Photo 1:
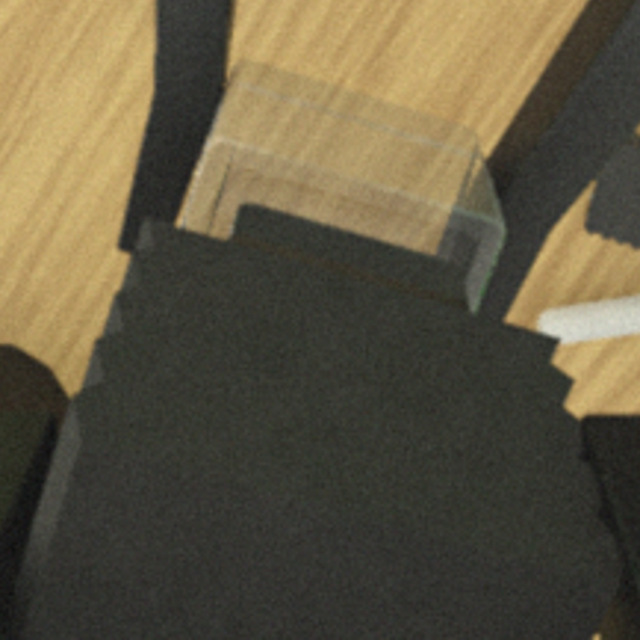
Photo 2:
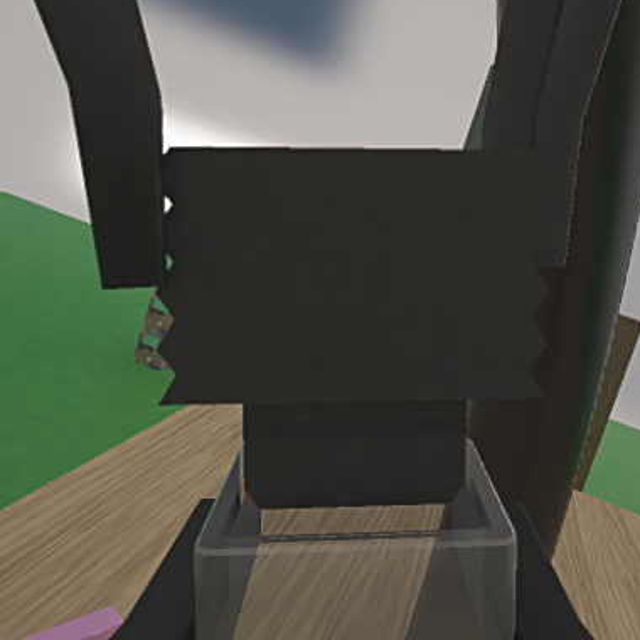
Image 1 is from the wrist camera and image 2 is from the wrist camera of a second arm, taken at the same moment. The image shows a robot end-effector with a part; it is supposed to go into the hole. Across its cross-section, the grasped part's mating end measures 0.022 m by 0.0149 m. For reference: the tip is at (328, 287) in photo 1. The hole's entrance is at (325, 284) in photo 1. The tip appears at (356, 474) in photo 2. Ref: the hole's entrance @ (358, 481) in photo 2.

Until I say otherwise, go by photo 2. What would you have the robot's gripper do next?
It's lined up and straight, so guide it straight in.
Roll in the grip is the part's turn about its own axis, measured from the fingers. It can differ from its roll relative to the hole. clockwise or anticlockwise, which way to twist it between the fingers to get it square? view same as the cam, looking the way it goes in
anticlockwise
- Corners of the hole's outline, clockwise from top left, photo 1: (229, 168), (474, 241), (415, 393), (178, 326)
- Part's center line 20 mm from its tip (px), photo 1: (322, 435)
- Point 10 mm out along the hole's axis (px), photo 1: (321, 348)
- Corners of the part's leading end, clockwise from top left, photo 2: (278, 450), (432, 446), (449, 503), (260, 509)
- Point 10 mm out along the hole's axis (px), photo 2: (358, 396)
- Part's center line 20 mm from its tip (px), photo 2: (356, 300)
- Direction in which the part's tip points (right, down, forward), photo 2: [-0.01, 1.00, 0.08]
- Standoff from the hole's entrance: 1.0 mm
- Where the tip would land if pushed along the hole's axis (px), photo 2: (356, 483)
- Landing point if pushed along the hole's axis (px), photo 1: (328, 282)
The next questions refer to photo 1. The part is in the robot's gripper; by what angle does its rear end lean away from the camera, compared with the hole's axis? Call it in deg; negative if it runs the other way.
0.0
